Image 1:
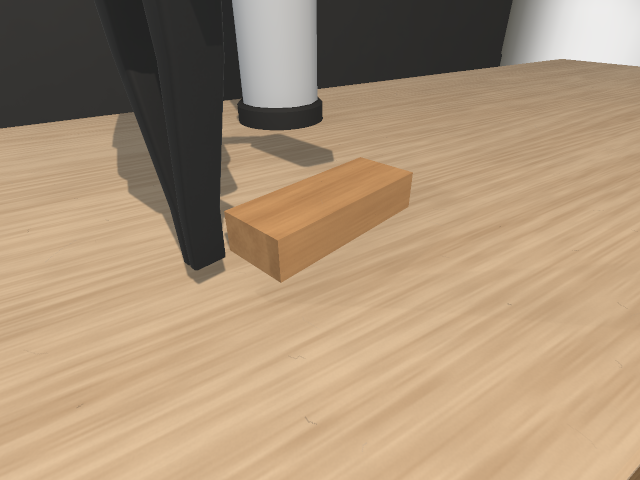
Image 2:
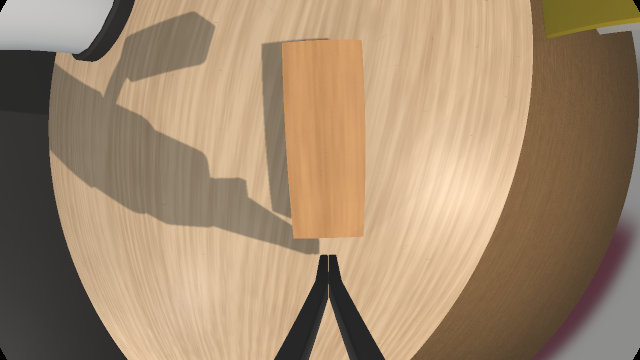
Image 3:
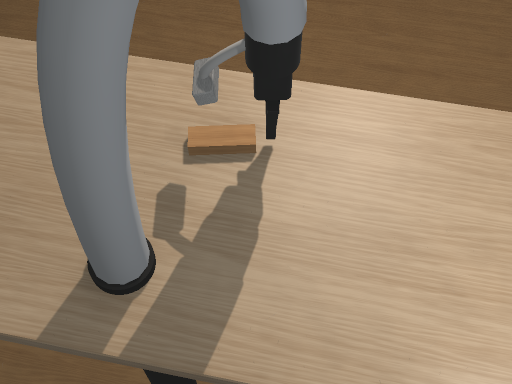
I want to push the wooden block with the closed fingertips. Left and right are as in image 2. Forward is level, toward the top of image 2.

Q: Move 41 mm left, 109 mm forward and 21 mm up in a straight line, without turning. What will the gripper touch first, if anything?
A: The wooden block
